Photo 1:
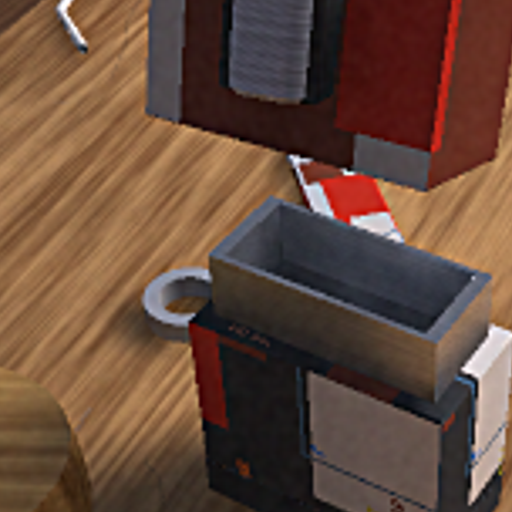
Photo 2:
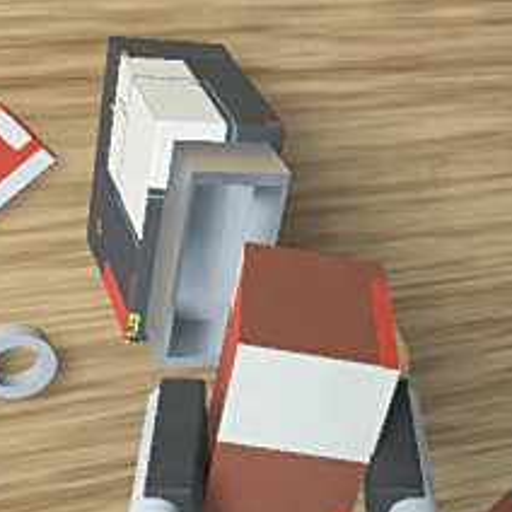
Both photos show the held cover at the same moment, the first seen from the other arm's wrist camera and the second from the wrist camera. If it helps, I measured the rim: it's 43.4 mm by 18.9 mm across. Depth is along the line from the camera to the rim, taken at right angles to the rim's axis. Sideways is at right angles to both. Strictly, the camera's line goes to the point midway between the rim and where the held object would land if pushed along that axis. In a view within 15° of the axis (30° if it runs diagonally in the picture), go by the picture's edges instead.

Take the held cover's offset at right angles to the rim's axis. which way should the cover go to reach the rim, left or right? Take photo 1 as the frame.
right

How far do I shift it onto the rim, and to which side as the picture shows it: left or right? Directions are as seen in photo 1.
4 mm to the right

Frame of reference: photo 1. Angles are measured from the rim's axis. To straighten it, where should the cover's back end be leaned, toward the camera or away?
It should be leaned toward the camera.

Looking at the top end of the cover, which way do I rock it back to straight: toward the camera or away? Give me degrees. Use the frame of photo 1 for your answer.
Toward the camera, 18°

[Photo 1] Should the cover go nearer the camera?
No

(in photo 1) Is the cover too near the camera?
Yes

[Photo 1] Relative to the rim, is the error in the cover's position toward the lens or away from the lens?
Toward the lens

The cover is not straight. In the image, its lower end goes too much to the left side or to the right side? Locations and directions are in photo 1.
left

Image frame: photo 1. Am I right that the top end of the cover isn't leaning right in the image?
No
